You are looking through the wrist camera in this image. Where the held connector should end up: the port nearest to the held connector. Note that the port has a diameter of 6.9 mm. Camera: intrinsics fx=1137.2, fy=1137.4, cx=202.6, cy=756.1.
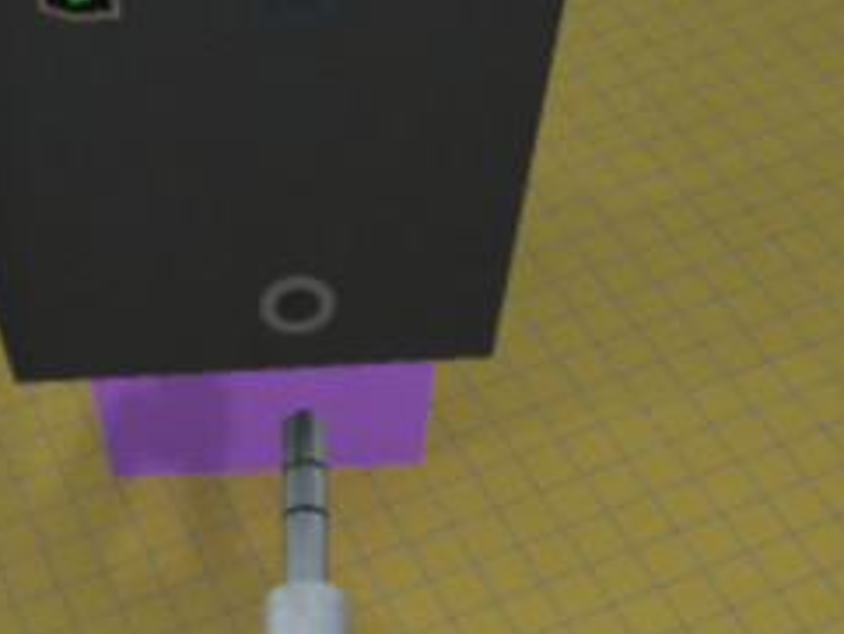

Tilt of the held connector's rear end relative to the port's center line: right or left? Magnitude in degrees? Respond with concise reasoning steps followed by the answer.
Tip at [304, 420]
30 mm back along its center line: [306, 604]
If it were straight, that would be at [310, 601]
The difference has a component of 4.7 px left
At about 7.61 px/mm, that's 4.7 / 7.61 = 0.6 mm
Its rear end leans asin(0.6 / 30) = 1° that way, so its tip points right
Answer: left, 1 deg
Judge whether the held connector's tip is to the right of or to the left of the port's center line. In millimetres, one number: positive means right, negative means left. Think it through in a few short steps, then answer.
Tip at [304, 420], port at [297, 305]
Gap along the axis ≈ 22.6 mm
Pushed straight in, it lands at [299, 300]
Its miss has a component of 2.3 px right
Scale that way ≈ 6.67 px/mm
Offset = 2.3 / 6.67 = 0.3 mm
Answer: 0.3
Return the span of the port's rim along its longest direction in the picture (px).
46 px
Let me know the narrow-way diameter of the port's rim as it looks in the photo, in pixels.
34 px
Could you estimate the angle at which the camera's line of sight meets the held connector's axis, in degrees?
51 deg
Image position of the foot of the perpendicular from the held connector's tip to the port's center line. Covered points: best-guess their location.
[301, 425]
